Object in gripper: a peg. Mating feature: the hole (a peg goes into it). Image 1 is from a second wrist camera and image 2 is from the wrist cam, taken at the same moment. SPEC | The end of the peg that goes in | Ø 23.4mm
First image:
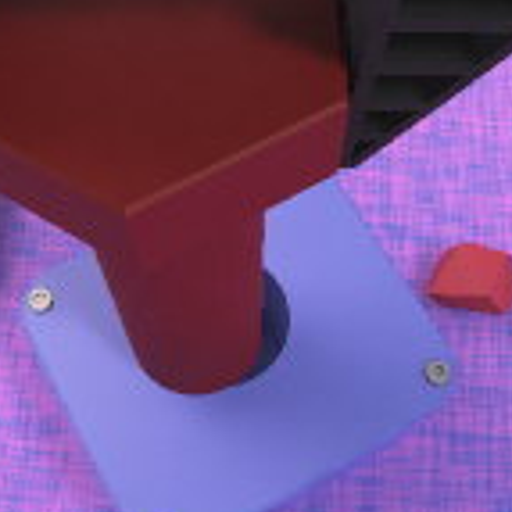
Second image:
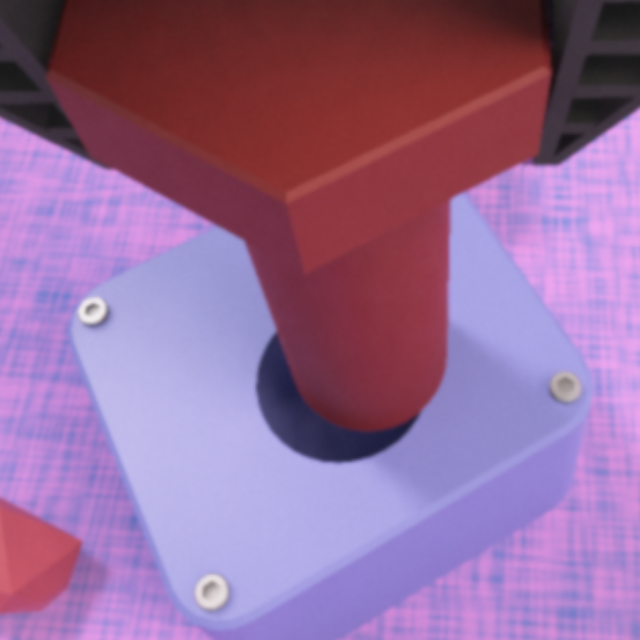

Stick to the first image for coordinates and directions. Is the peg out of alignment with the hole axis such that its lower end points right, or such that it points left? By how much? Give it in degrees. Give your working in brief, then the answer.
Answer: Lower end at (196, 332)
50 mm back along its center line: (172, 200)
If it were straight, that would be at (185, 219)
The difference has a component of 12.4 px left
At about 7.9 px/mm, that's 12.4 / 7.9 = 1.6 mm
Its upper end leans asin(1.6 / 50) = 2° that way, so its lower end points right
Answer: Right, 2°
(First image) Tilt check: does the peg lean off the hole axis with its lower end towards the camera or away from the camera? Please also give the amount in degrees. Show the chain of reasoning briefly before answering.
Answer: If it were straight, the peg would be seen about 17° from end-on
It's seen about 20° from end-on
Its upper end leans 20 - 17 = 3° away from the camera, so its lower end points towards the camera
Answer: Towards, 3°
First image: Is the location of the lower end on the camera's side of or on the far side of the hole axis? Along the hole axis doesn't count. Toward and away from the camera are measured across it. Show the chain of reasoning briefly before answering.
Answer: The first image: lower end at (196, 332), hole at (218, 317)
The second image: lower end at (369, 353), hole at (343, 376)
Let g be the gap along the axis, d the offset away from the first image's camera, and s the offset to the right in the first image
s ≈ -4.1 mm
In the first image it looks -2.7 mm out along the axis: 0.3 g + 0.95 d + 0.04 s = -2.7
In the second image it looks 2.1 mm out along the axis: 0.39 g - 0.89 d + 0.23 s = 2.1
Solving: g = 1.0 mm, d = -3.0 mm
Answer: Camera's side
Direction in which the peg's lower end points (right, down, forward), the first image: [0.03, 0.52, 0.85]
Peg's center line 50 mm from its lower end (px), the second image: (342, 190)
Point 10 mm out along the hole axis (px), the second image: (335, 349)
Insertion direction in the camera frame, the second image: [0.06, 0.56, 0.82]
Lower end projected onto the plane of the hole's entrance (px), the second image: (369, 355)
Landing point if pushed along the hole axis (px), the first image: (196, 334)
